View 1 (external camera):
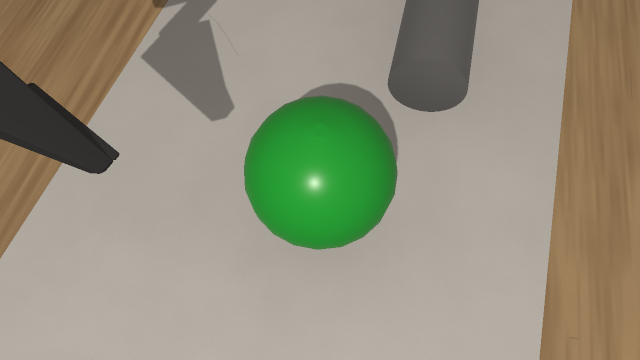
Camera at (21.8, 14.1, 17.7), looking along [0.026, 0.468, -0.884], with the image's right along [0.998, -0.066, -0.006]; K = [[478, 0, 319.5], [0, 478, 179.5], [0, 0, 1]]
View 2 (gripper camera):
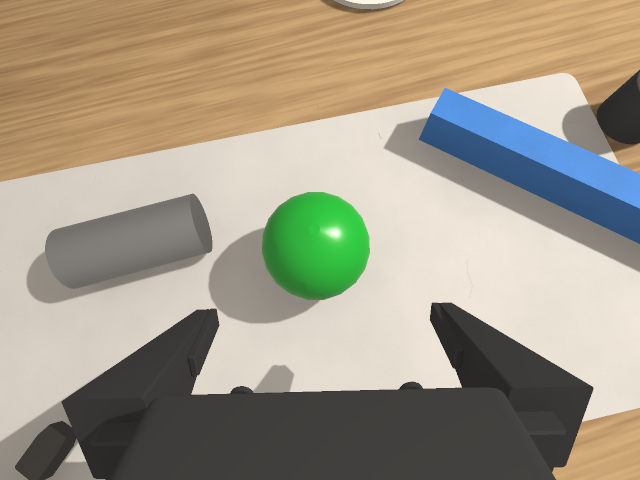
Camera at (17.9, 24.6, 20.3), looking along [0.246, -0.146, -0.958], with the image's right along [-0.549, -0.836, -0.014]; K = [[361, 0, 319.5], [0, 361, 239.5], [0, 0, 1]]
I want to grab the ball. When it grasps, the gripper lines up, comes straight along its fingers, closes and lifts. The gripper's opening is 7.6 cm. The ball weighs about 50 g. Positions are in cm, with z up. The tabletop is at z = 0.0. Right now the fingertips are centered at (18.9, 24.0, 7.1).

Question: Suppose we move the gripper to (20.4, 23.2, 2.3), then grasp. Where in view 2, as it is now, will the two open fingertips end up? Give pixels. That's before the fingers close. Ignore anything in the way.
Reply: (246, 290) and (397, 286)

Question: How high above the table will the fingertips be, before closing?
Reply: 2.3 cm

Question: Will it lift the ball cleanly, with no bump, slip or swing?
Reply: No.

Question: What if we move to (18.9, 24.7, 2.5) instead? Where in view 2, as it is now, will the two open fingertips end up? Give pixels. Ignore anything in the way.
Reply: (233, 332) and (392, 328)

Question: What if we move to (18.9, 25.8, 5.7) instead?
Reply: (188, 344) and (384, 339)

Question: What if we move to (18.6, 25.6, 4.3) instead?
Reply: (208, 348) and (387, 343)

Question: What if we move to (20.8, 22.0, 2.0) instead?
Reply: (262, 272) and (410, 268)
